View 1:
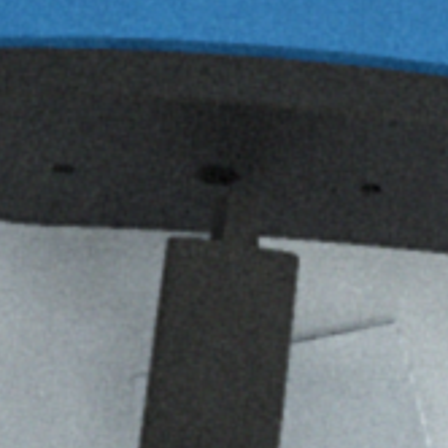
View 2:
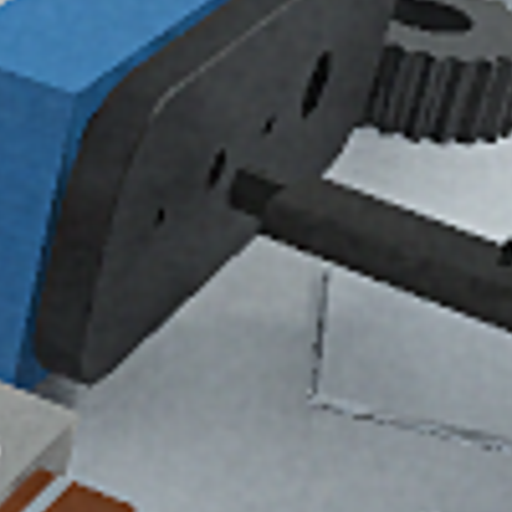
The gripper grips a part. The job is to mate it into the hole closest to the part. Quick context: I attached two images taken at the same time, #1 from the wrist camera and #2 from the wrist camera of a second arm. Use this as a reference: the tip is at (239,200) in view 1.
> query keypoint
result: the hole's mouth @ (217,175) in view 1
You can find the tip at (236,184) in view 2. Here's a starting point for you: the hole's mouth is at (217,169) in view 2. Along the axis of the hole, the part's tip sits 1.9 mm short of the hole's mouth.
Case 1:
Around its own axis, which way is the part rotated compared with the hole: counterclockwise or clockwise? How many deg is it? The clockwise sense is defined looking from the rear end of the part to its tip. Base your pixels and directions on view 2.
Clockwise, 4 deg
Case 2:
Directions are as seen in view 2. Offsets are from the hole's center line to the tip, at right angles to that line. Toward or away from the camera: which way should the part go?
Toward the camera
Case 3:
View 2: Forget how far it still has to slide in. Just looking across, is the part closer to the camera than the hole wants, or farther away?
farther away
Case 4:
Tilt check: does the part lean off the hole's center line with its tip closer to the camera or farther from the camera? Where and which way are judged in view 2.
Farther
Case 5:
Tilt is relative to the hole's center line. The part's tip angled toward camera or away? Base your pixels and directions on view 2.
away
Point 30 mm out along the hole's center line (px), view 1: (199,442)
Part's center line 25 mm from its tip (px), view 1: (212,418)
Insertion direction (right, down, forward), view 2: [-0.85, -0.35, 0.39]
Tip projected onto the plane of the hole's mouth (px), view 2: (221,179)
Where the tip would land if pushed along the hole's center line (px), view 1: (239,185)
